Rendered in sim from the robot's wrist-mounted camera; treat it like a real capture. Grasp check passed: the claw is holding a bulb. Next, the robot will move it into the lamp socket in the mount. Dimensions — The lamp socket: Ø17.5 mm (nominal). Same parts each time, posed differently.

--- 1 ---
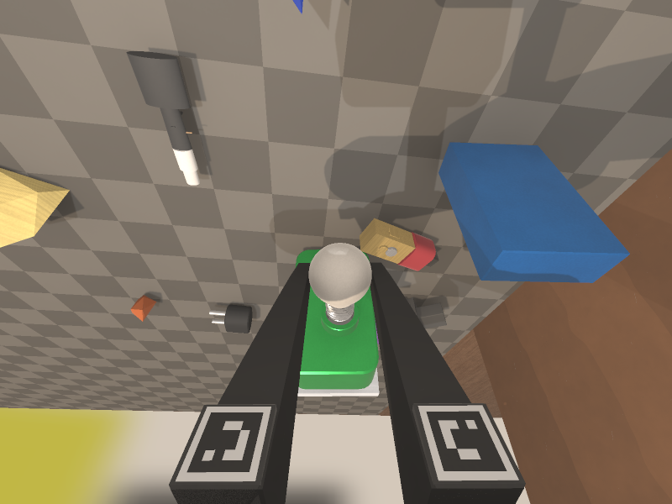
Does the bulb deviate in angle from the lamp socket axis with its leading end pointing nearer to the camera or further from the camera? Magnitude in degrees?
0.0°

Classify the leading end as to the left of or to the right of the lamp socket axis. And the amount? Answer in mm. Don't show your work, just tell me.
0 mm

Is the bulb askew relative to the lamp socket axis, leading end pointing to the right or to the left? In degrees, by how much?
0.0°

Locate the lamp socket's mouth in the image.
x=339, y=311

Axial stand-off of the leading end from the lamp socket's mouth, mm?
3 mm

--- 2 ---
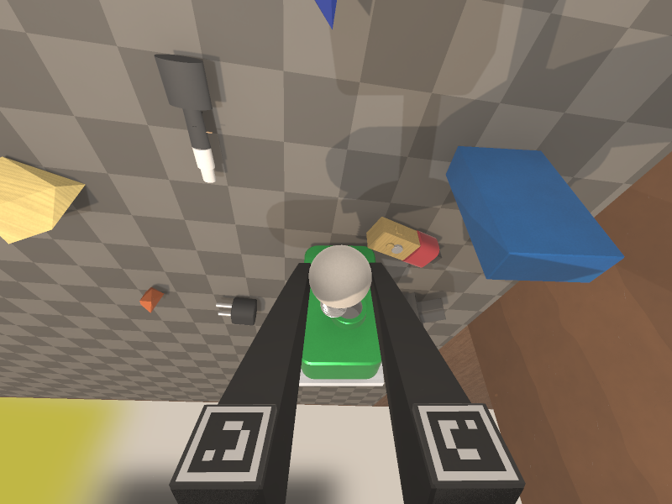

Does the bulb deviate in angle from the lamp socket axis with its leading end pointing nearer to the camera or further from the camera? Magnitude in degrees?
4.6° further

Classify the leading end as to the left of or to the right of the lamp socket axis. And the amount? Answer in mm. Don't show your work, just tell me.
9 mm left

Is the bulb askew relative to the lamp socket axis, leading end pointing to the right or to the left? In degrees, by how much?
4.8° left

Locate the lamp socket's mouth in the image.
x=348, y=306

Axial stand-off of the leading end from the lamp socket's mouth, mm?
7 mm

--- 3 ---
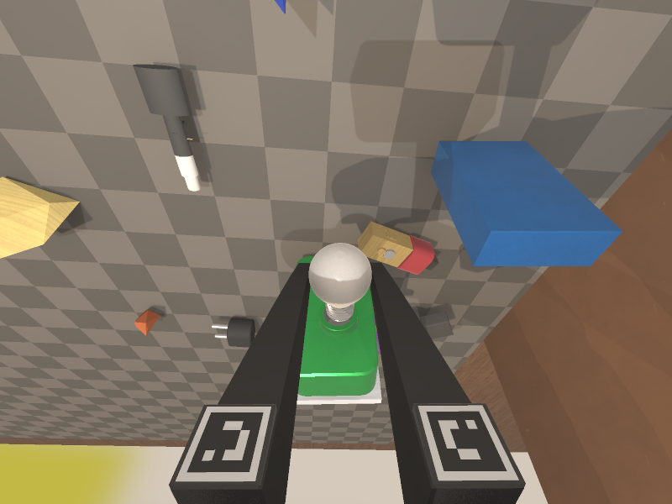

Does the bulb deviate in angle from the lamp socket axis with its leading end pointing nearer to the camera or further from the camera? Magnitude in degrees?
5.3° further

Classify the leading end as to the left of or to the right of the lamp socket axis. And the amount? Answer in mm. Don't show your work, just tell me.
1 mm right

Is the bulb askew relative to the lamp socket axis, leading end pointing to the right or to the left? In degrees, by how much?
2.0° left

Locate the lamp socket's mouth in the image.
x=338, y=313

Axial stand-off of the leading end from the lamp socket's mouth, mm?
2 mm

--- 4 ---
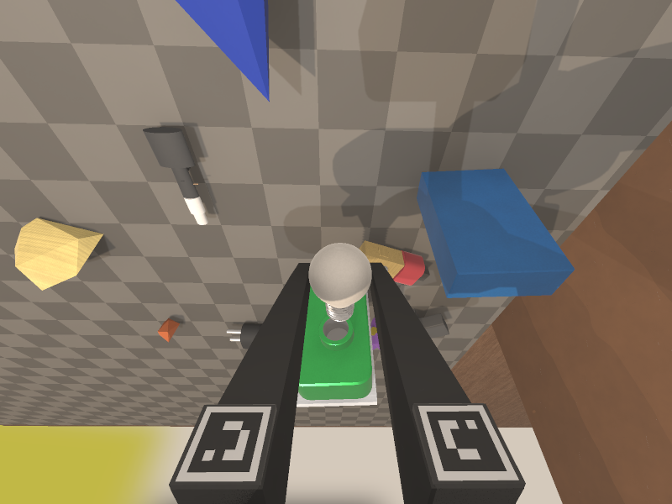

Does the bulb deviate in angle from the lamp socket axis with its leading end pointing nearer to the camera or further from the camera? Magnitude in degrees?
2.8° further

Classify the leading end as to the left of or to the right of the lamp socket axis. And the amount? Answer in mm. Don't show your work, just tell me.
5 mm right

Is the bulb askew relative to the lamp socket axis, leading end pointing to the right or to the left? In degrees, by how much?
4.9° left

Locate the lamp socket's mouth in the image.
x=335, y=328

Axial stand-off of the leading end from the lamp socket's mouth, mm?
27 mm
